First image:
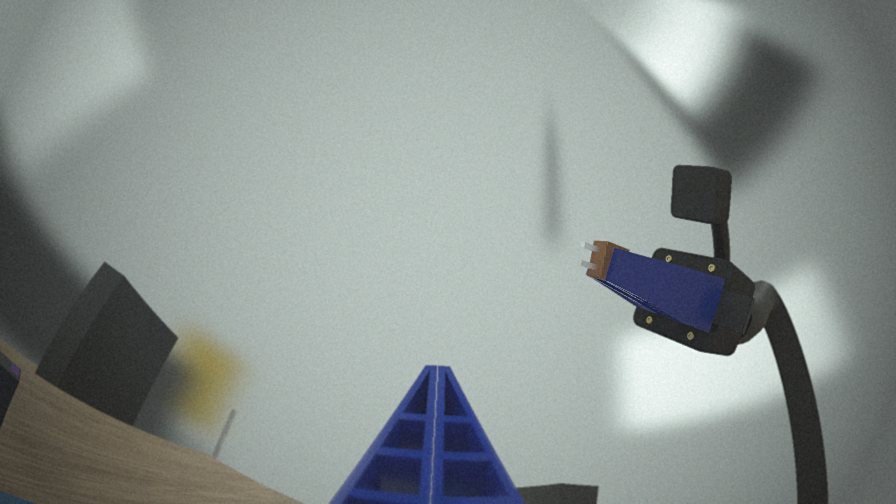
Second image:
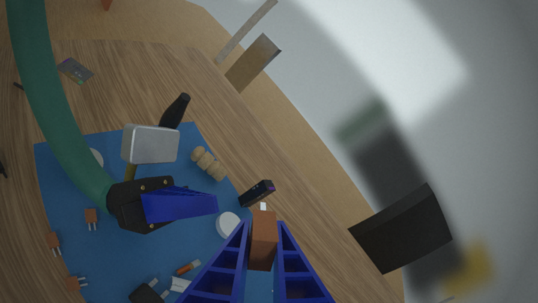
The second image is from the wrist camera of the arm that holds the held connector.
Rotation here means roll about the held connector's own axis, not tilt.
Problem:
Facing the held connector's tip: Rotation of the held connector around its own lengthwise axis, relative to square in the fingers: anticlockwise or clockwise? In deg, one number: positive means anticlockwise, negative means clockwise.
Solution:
6.0

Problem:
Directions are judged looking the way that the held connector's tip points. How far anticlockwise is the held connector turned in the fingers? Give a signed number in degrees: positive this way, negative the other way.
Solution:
-6.0
